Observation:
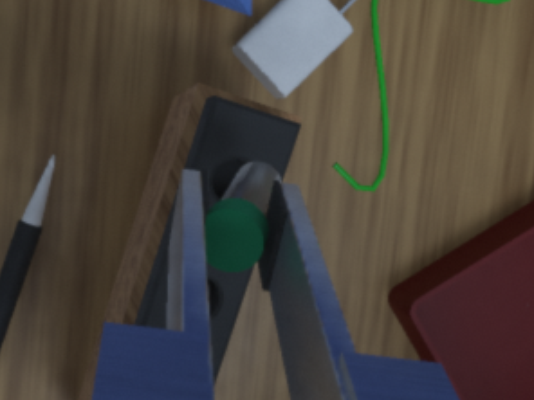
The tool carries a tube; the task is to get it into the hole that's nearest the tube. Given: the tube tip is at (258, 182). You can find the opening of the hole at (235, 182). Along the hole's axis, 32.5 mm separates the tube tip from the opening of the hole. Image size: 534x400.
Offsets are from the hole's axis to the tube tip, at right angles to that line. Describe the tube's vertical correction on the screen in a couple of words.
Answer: Move it down

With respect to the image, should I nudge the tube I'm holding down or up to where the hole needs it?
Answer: down

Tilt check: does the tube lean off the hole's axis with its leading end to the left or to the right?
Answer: Right

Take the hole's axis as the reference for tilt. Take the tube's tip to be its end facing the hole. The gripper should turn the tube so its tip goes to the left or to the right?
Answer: So the tip goes to the left.

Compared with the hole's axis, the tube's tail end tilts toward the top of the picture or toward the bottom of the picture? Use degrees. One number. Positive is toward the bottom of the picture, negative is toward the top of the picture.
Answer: 14.5
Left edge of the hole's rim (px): (212, 182)
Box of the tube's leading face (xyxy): [238, 162, 279, 201]
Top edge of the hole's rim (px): (235, 159)
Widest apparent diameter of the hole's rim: 46 px
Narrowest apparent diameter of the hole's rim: 45 px
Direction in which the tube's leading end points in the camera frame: [0.27, -0.36, 0.90]
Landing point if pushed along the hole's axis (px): (236, 175)
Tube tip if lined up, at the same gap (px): (257, 190)
